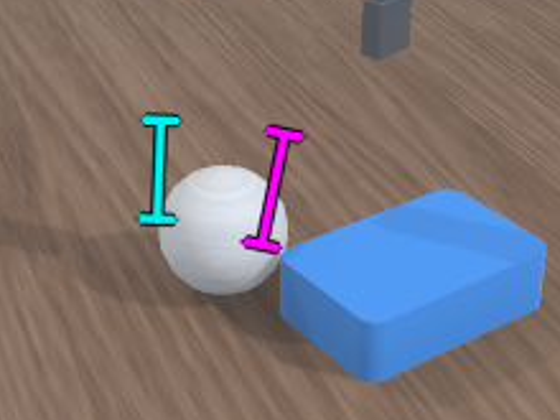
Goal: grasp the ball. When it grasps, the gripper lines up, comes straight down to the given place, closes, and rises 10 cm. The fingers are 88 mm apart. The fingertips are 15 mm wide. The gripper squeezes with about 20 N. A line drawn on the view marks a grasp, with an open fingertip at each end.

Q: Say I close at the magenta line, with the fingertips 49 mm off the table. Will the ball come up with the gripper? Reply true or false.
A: false
